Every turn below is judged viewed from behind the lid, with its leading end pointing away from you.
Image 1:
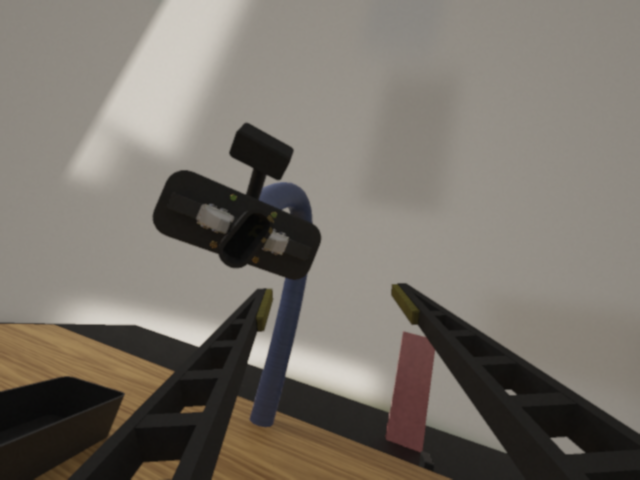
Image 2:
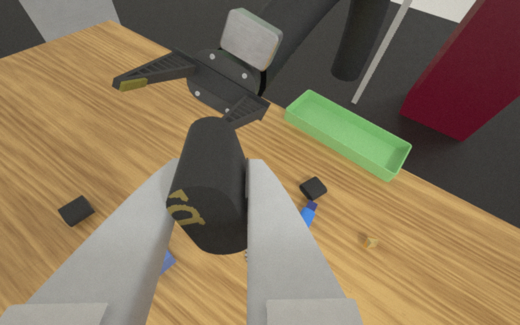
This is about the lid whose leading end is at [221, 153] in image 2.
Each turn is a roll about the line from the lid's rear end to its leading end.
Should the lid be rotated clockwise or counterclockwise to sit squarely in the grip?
Clockwise

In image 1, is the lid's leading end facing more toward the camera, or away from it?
Toward
